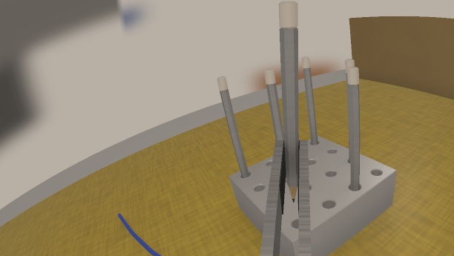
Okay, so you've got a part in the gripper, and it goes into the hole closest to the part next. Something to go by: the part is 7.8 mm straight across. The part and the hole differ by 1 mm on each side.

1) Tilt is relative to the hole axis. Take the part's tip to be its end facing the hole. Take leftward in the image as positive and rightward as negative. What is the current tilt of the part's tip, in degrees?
5°
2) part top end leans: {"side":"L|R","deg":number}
{"side":"R","deg":5}
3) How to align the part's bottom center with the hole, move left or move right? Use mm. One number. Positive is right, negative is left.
1
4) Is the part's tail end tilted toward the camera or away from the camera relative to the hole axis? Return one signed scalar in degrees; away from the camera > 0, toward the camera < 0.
-10
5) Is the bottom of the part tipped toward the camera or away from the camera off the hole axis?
Away
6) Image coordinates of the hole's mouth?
(298, 222)
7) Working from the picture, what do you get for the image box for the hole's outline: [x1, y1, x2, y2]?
[291, 218, 305, 227]
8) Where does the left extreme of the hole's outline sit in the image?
(291, 223)
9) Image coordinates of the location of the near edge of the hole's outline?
(299, 227)
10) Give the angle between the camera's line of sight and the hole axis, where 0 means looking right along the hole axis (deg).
45°
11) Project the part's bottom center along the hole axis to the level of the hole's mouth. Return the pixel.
(297, 222)
